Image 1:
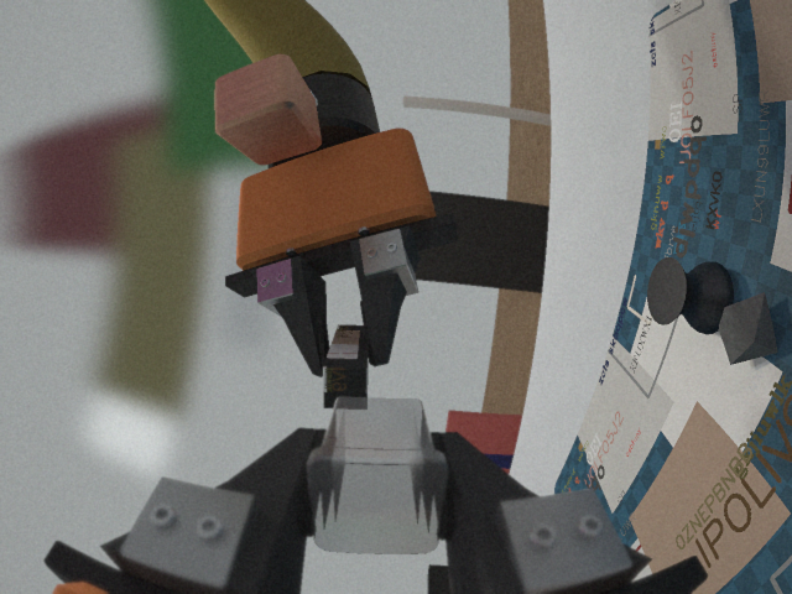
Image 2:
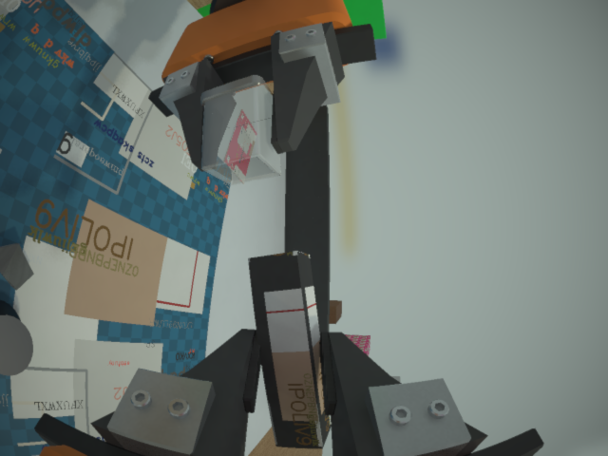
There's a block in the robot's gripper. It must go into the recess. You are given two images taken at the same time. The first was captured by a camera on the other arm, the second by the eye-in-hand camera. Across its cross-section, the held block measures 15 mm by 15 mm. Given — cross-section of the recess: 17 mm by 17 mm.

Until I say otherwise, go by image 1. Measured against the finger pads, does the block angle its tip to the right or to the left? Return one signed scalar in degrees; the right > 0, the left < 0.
9

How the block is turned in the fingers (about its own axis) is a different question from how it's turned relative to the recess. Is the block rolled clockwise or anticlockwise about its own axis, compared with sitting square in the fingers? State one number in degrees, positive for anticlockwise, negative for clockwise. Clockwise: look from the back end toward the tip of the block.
17

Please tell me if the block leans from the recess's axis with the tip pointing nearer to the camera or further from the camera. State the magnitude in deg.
2° further

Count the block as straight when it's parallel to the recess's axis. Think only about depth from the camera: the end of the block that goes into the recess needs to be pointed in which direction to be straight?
Toward the camera

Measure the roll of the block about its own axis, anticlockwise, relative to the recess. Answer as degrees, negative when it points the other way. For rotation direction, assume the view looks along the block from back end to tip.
0

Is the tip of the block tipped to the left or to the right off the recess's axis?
right

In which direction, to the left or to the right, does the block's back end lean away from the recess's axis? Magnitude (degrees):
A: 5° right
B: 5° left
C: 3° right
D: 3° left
D
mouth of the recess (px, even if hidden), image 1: (378, 435)
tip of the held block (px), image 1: (345, 389)
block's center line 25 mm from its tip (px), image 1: (349, 364)
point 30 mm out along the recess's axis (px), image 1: (379, 391)
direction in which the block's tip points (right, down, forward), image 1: [0.07, 0.16, -0.98]
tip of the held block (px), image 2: (280, 256)
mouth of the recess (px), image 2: (242, 172)
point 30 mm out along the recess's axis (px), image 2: (247, 259)
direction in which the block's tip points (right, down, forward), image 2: [-0.12, -0.97, 0.20]
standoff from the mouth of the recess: 30.0 mm
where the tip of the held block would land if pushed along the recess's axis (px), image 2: (273, 165)
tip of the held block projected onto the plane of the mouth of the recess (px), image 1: (334, 432)

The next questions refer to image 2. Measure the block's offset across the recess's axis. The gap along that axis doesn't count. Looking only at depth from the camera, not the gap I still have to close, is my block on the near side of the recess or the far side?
It's on the near side.

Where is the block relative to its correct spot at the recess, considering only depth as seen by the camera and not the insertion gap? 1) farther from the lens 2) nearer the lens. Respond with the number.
2
